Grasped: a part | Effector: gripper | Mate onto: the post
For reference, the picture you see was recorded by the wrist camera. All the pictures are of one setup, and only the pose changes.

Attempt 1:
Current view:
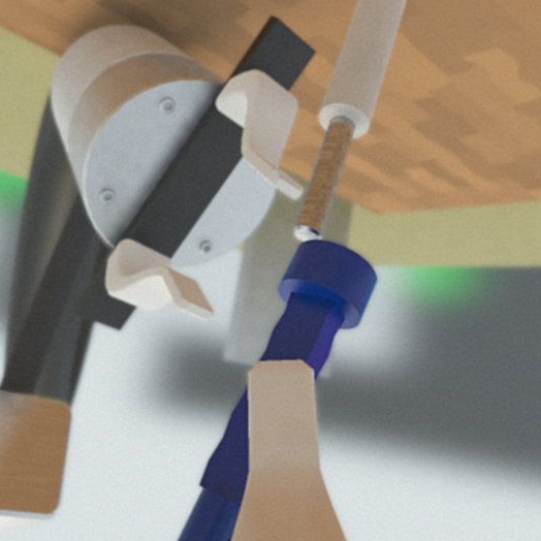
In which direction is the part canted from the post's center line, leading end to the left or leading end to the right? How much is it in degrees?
right, 8 degrees
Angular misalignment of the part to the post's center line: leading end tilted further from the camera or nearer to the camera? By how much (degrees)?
further, 2 degrees
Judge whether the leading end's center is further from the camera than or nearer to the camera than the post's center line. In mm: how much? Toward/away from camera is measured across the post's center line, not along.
nearer, 0.6 mm
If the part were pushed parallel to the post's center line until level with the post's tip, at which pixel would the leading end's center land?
[342, 245]

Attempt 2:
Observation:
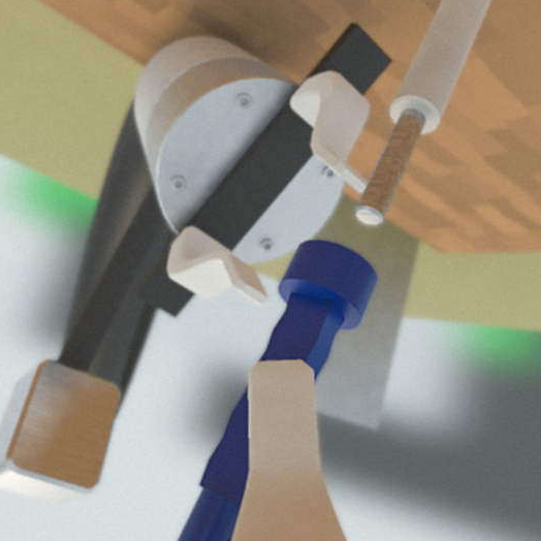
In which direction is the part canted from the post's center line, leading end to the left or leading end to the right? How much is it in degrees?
0 degrees
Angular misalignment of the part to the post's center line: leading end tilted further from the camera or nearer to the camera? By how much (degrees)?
0 degrees
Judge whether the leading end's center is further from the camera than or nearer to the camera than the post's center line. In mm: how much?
further, 0.5 mm
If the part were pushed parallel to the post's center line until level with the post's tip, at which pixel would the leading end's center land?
[359, 215]

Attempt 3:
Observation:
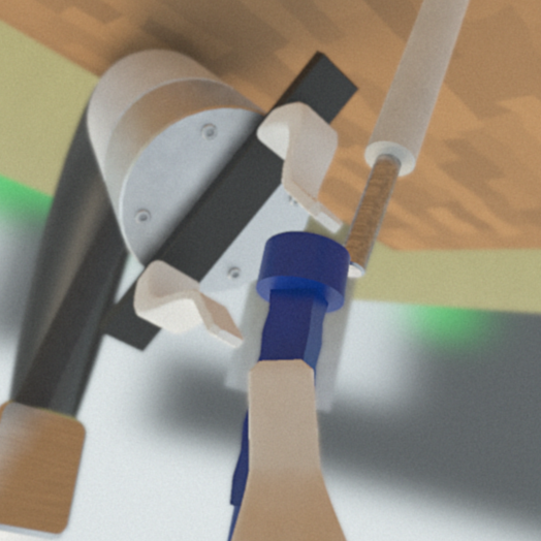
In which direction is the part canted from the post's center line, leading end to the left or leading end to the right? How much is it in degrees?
left, 11 degrees
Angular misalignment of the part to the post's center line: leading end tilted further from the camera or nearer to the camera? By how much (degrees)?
nearer, 2 degrees
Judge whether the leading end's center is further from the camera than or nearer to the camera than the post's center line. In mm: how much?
nearer, 4.4 mm
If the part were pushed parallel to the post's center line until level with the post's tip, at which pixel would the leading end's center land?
[310, 245]

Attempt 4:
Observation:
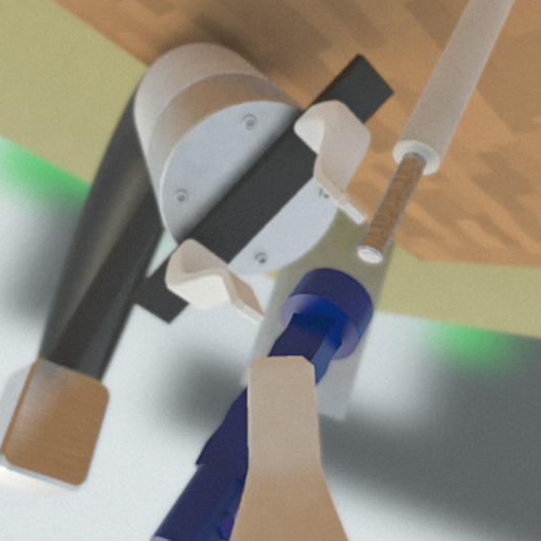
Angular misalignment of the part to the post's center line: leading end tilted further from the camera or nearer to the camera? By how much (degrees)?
further, 20 degrees
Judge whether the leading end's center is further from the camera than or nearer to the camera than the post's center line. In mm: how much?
further, 1.3 mm
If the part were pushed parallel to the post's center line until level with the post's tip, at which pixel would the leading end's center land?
[357, 254]

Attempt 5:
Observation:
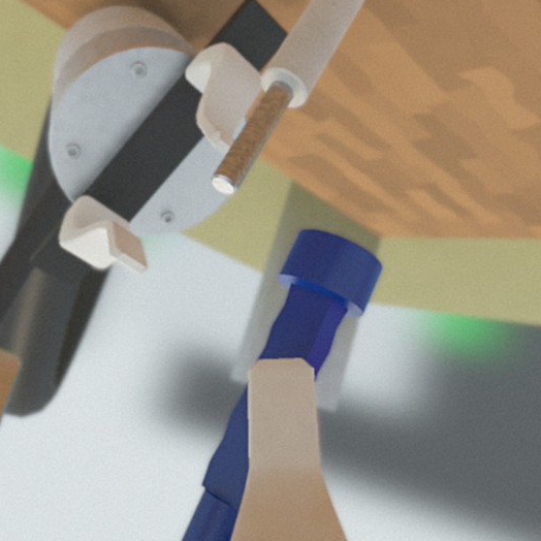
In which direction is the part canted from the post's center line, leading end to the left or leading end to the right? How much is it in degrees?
left, 3 degrees
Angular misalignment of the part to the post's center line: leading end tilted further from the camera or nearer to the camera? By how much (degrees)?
nearer, 13 degrees
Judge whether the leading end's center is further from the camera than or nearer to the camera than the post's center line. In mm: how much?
nearer, 10.8 mm
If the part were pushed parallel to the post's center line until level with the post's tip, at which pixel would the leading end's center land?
[351, 225]

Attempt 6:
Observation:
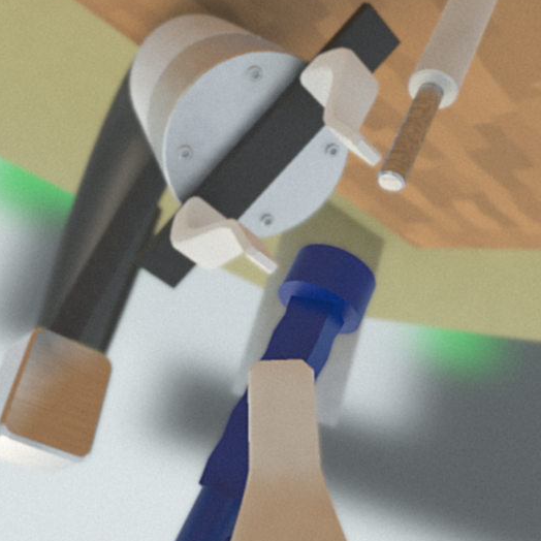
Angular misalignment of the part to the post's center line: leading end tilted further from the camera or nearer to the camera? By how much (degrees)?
further, 2 degrees
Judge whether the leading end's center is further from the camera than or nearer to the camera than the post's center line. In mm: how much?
further, 4.3 mm
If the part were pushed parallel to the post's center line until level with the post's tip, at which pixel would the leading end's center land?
[374, 189]

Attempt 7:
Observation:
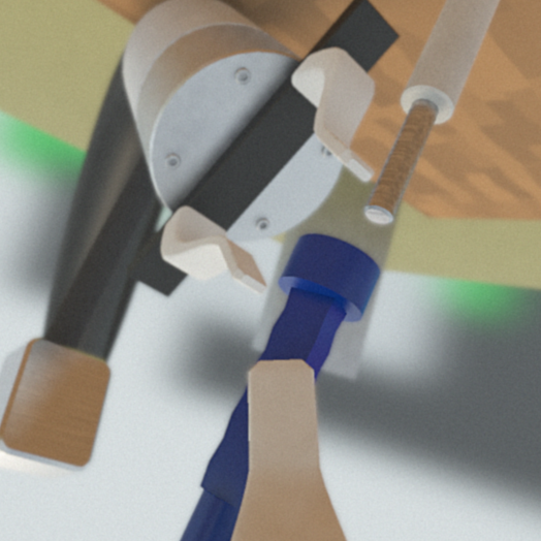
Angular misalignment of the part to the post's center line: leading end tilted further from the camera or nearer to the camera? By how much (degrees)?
nearer, 4 degrees
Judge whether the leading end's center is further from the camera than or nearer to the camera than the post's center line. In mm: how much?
further, 0.2 mm
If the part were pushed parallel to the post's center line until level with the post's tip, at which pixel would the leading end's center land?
[360, 210]
